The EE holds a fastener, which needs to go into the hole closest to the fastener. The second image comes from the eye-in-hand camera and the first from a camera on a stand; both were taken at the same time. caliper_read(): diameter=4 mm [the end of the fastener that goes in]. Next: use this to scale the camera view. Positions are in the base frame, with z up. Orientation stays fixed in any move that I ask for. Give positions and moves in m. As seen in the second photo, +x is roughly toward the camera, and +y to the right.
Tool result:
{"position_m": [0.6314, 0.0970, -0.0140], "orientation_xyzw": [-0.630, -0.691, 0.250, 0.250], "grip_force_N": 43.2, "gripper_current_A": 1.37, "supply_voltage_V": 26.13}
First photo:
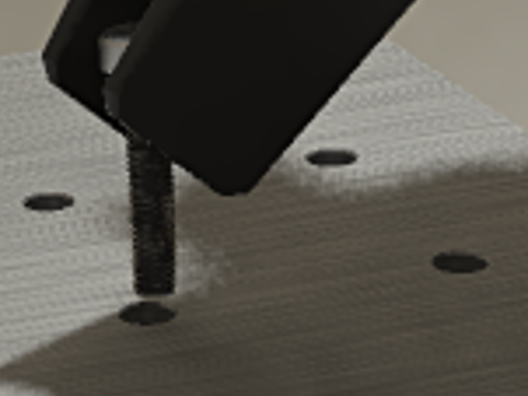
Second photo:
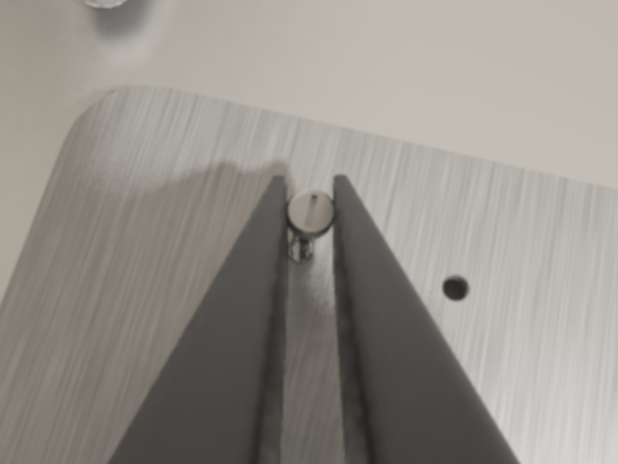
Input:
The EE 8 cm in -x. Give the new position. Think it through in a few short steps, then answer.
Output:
Now at [0.6314, 0.0970, -0.0140]
Move by [-0.0800, 0.0000, 0.0000]
x: 0.6314 - 0.0800 = 0.5514
y: 0.0970 + 0.0000 = 0.0970
z: -0.0140 + 0.0000 = -0.0140
=> [0.5514, 0.0970, -0.0140]
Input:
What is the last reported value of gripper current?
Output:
1.37 A
